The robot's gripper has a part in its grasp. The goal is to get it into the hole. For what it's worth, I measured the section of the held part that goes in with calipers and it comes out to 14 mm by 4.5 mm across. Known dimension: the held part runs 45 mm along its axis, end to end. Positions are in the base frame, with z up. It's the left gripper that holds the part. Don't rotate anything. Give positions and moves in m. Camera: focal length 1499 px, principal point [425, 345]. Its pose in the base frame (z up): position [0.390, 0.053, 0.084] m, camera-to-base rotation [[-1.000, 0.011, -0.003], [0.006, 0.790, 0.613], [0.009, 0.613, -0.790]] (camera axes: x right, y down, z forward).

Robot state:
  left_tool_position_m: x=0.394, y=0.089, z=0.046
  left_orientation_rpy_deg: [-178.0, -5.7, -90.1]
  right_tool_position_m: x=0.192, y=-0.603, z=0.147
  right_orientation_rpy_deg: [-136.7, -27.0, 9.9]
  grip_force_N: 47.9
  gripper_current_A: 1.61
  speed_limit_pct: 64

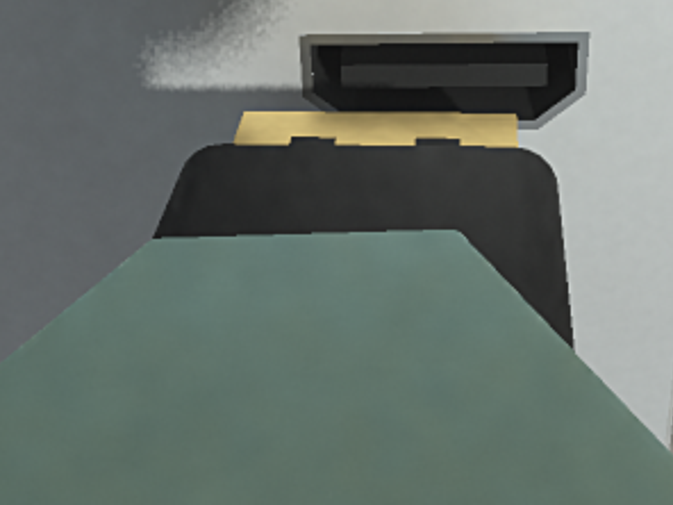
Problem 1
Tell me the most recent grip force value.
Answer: 47.9 N
